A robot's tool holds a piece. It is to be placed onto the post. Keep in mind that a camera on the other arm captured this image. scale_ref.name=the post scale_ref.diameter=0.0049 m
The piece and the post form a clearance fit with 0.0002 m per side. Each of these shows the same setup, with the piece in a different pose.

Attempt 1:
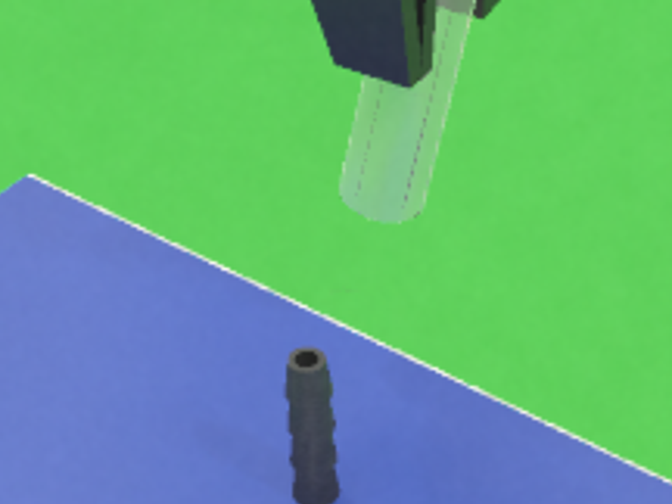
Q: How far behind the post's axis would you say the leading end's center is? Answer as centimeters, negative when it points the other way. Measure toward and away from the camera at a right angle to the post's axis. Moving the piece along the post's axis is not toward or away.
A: +2.27
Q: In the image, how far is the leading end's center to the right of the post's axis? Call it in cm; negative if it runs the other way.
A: +0.85
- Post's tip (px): (306, 359)
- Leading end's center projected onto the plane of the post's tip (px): (381, 211)

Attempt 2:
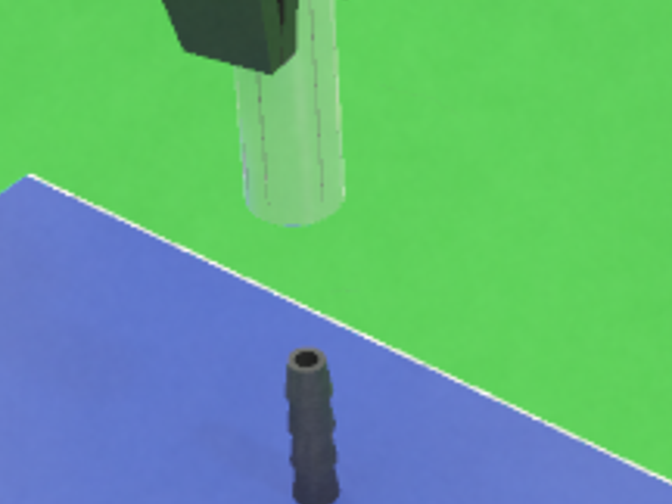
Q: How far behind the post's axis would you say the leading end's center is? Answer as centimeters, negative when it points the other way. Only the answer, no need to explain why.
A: 0.00
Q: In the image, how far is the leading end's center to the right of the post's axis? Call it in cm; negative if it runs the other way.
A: 0.00
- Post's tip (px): (306, 359)
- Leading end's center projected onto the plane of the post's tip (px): (306, 359)

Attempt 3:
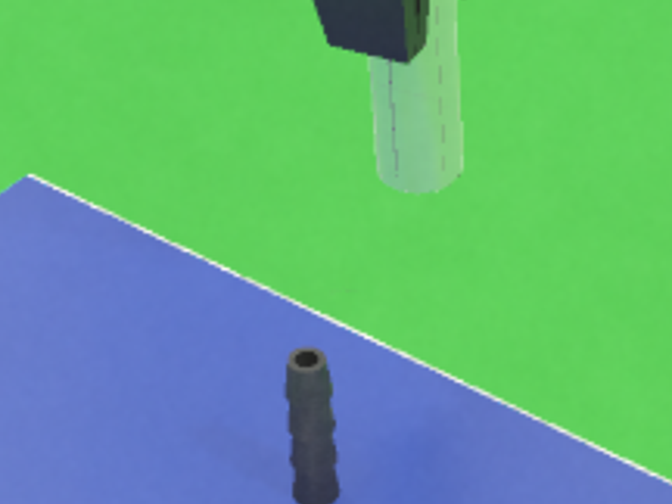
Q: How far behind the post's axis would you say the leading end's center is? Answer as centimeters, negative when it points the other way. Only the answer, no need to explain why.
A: +2.61
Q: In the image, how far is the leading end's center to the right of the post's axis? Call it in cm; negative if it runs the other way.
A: +1.25
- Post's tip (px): (306, 359)
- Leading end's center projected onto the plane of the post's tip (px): (420, 190)

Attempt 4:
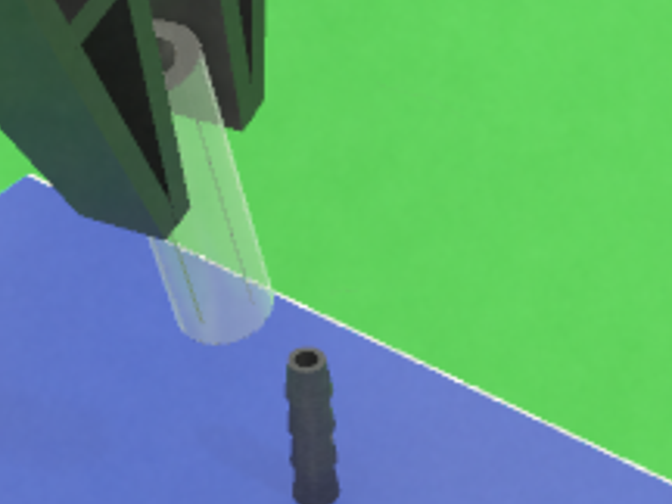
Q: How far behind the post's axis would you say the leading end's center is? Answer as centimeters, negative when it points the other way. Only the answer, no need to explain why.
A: -0.53
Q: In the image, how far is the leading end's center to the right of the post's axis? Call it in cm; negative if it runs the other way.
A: -0.73
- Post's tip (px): (306, 359)
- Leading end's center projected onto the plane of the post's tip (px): (234, 403)

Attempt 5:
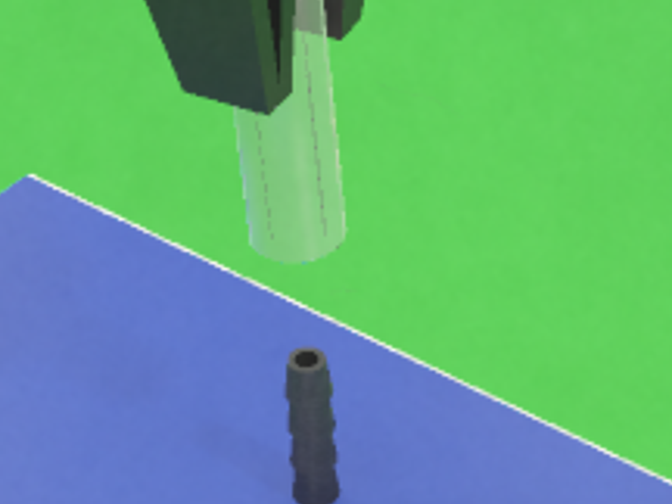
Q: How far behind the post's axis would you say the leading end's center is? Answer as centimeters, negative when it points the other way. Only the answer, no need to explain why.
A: +0.29
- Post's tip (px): (306, 359)
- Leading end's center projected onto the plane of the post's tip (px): (305, 339)
